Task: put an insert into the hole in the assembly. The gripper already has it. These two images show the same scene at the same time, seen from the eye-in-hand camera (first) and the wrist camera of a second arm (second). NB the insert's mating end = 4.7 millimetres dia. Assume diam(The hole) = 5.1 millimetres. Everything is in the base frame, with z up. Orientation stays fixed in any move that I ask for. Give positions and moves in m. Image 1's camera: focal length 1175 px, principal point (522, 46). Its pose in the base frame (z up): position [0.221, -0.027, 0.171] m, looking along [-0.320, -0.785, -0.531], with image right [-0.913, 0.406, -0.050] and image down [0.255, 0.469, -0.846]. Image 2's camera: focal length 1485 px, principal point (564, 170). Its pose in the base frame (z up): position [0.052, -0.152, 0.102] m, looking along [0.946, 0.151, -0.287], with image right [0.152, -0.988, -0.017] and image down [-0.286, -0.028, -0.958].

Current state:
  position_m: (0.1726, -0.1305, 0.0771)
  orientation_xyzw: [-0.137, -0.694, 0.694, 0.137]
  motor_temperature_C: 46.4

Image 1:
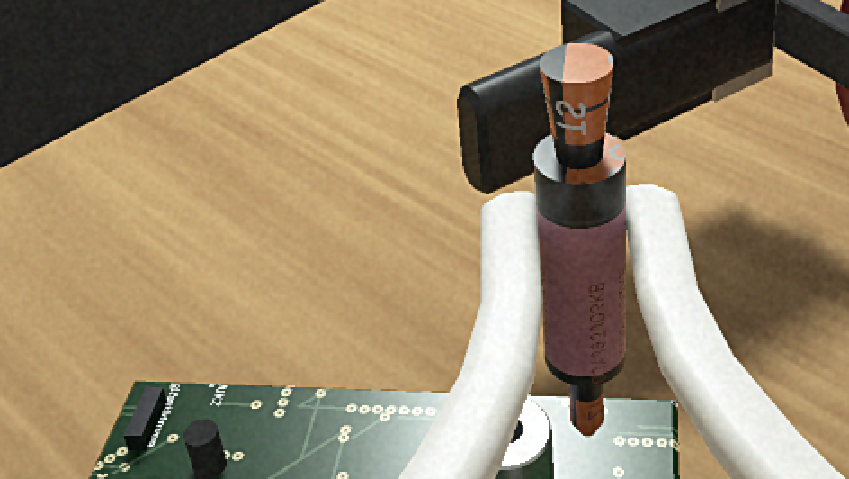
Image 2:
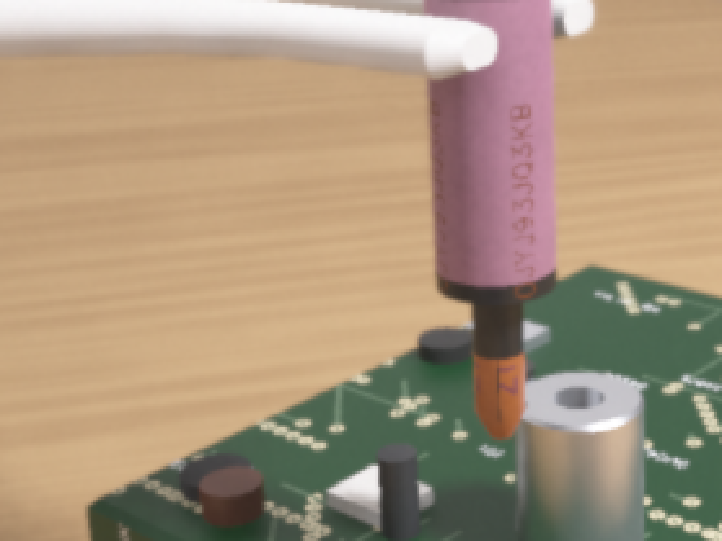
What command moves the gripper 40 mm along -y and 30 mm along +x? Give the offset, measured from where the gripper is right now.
(0.0300, -0.0400, 0.0000)
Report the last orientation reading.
[-0.137, -0.694, 0.694, 0.137]
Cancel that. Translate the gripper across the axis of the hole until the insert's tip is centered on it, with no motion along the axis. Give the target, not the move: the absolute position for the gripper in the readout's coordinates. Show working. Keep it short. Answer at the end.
Now at (0.1726, -0.1305, 0.0771)
Move by (0.0099, -0.0058, 0.0000)
x: 0.1726 + 0.0099 = 0.1825
y: -0.1305 - 0.0058 = -0.1363
z: 0.0771 + 0.0000 = 0.0771
Answer: (0.1825, -0.1363, 0.0771)
